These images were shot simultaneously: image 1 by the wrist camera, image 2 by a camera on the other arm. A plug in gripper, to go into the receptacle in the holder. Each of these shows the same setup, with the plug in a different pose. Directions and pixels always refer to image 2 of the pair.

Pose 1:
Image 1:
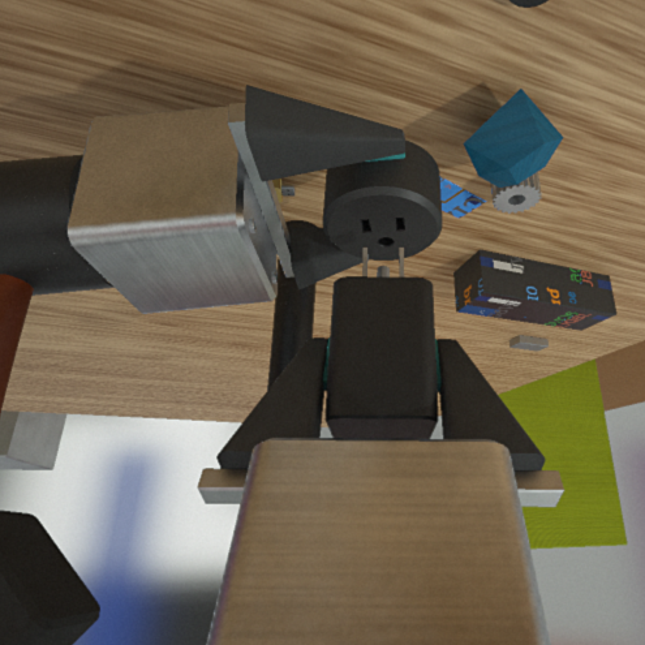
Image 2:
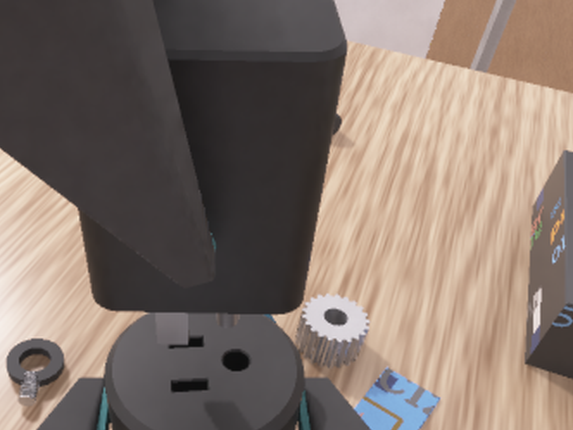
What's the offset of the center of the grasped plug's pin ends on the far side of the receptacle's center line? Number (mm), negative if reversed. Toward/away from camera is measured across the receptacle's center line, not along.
-0.2

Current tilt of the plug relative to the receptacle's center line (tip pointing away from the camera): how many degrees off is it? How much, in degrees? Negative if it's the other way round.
0

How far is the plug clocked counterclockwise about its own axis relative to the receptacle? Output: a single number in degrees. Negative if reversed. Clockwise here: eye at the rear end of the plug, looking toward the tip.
-6

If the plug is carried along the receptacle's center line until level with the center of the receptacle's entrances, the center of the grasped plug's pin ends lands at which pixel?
(198, 362)

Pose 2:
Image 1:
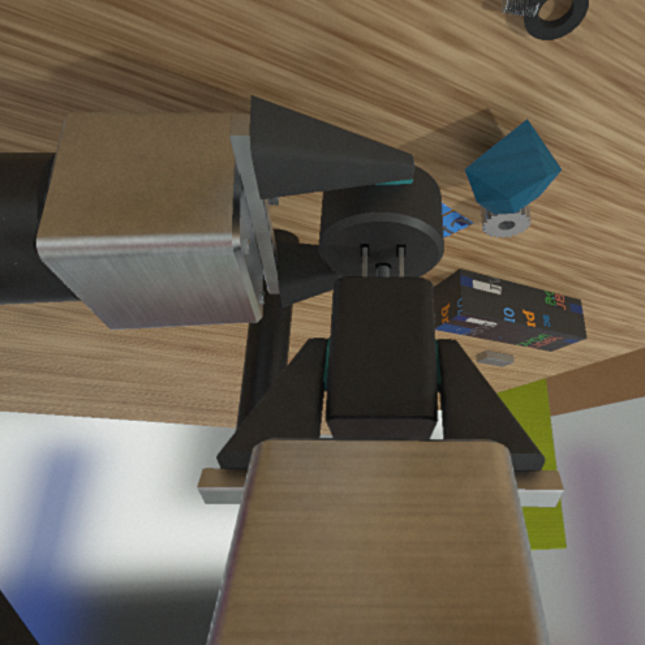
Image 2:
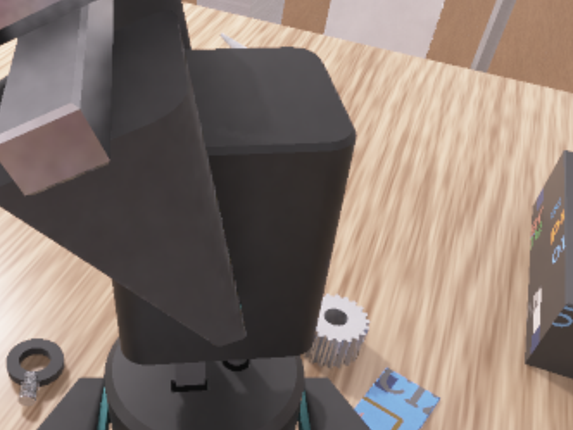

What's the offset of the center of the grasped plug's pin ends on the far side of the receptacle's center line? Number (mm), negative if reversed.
+0.1

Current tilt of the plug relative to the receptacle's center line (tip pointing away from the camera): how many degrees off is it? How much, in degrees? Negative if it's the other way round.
0

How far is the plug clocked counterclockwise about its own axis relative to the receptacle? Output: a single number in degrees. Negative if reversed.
0

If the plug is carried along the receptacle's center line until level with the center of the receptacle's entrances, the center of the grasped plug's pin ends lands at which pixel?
(210, 361)

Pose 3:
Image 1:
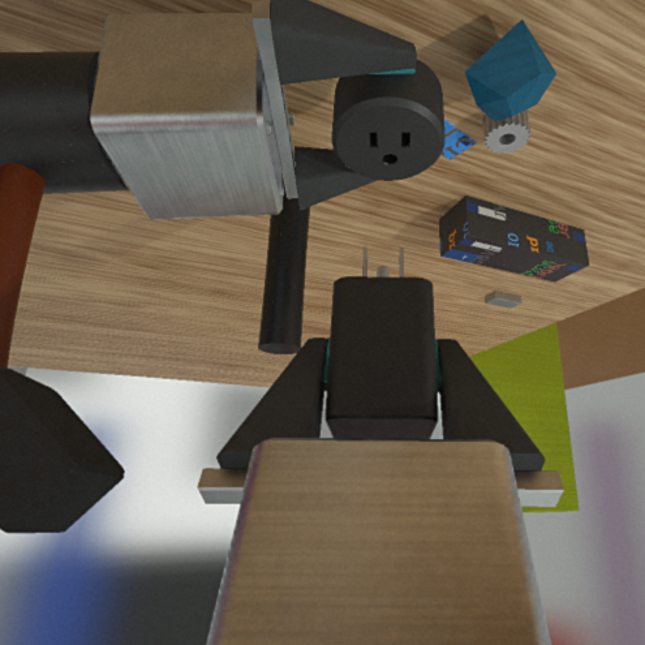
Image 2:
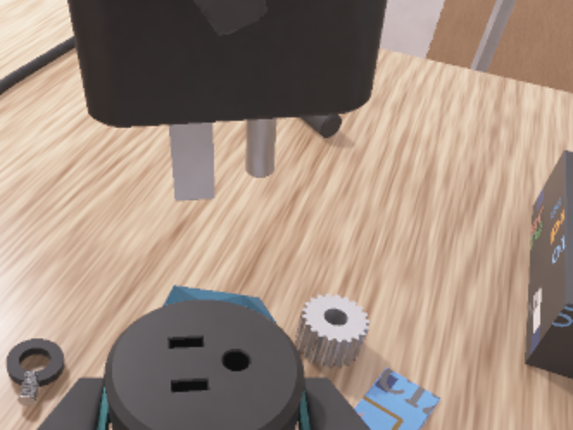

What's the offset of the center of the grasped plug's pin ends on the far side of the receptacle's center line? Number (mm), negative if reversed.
-1.9

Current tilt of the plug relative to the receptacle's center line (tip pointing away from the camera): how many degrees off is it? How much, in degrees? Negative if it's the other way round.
0

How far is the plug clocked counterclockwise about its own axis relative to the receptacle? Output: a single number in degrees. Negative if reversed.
-2

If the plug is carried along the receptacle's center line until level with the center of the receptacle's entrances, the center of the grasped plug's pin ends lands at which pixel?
(216, 368)

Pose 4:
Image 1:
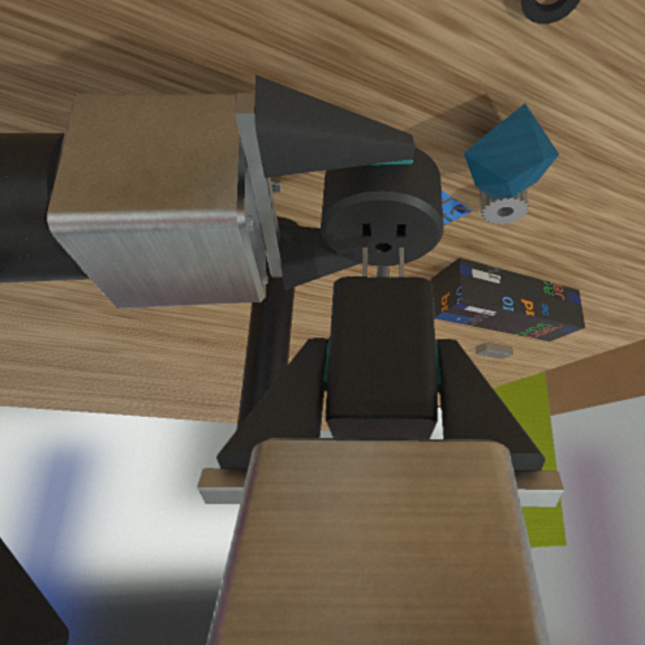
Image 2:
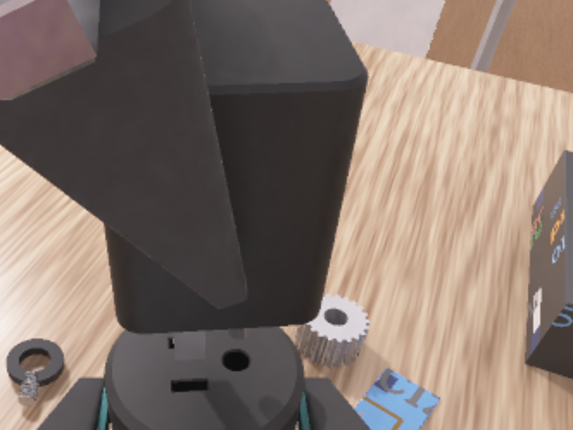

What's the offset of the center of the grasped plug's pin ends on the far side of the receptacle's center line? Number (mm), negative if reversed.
0.0

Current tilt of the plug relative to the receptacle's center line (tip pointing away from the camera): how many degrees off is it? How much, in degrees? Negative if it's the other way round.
0

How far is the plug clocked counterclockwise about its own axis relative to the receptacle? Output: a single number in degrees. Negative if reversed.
0

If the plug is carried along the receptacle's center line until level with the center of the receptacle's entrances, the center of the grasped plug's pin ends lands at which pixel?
(210, 361)

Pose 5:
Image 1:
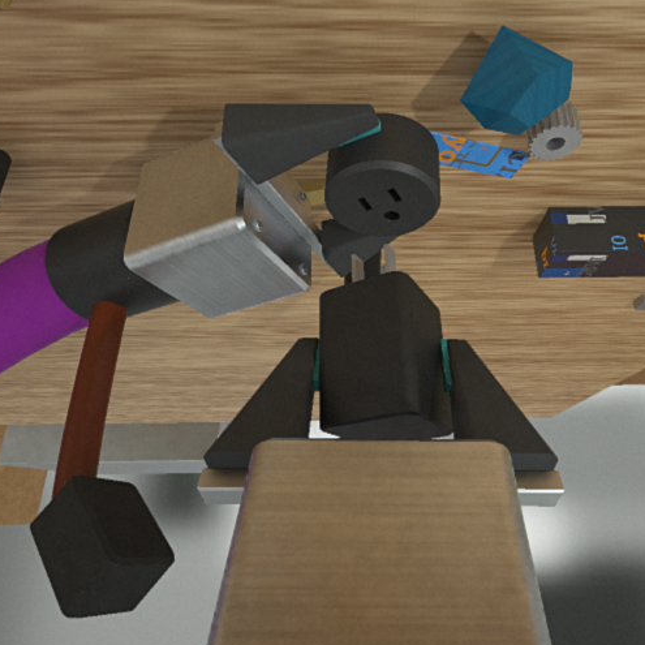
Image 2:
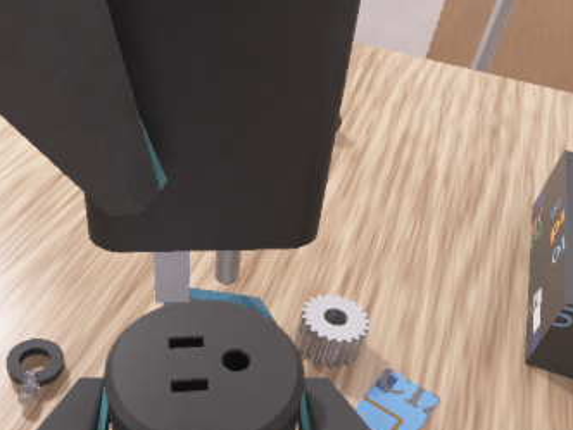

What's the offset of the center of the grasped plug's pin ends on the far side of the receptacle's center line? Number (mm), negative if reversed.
-0.5

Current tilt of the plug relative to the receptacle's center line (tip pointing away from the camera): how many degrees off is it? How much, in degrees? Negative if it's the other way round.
-4

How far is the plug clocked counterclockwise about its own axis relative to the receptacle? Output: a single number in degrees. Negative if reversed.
-1

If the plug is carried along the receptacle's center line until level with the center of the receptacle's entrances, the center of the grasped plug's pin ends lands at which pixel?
(196, 363)
